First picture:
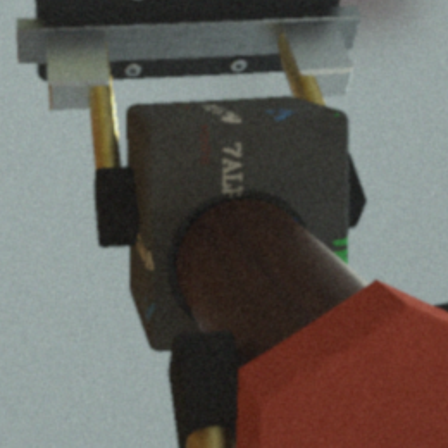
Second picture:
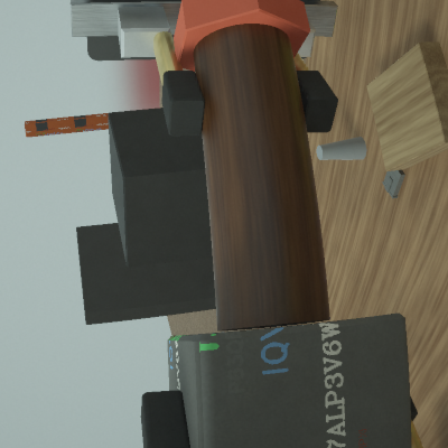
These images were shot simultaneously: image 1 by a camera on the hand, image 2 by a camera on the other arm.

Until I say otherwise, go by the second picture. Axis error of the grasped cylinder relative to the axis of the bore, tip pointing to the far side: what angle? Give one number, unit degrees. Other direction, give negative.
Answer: -1
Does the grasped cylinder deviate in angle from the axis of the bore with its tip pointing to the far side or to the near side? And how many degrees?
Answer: 1° to the near side
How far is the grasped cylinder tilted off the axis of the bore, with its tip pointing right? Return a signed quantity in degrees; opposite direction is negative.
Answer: 0
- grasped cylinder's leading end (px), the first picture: x=241, y=263
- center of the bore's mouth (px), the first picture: x=240, y=262
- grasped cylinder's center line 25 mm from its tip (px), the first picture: x=269, y=298
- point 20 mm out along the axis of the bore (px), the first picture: x=263, y=287
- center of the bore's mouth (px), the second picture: x=274, y=327
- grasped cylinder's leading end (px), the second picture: x=273, y=326
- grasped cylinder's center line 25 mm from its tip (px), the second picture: x=266, y=232
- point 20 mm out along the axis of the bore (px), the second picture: x=268, y=252
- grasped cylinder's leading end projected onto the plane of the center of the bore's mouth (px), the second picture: x=274, y=327
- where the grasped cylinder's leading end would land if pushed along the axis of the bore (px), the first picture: x=241, y=262
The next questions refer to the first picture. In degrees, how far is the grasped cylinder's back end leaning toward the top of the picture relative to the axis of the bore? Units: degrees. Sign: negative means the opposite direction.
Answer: -1
